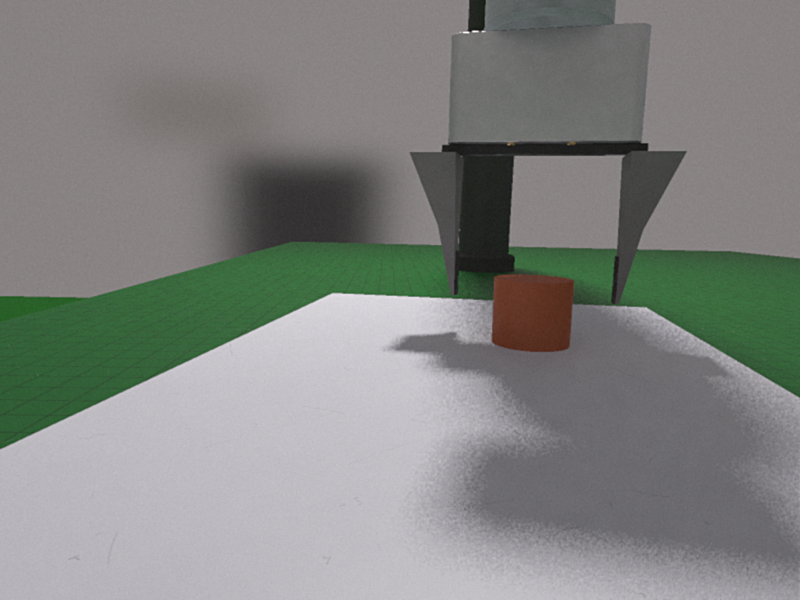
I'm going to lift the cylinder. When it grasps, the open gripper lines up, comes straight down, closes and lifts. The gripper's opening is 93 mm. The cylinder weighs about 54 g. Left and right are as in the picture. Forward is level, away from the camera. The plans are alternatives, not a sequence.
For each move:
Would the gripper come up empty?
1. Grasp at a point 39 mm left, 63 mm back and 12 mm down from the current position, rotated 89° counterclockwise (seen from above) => Yes
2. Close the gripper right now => Yes
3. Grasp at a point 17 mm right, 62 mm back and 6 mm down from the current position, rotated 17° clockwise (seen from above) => Yes
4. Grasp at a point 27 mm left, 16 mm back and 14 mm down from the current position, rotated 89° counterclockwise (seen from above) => Yes
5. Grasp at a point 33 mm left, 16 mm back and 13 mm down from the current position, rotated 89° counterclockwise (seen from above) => Yes
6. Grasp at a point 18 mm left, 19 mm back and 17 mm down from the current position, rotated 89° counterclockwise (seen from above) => No
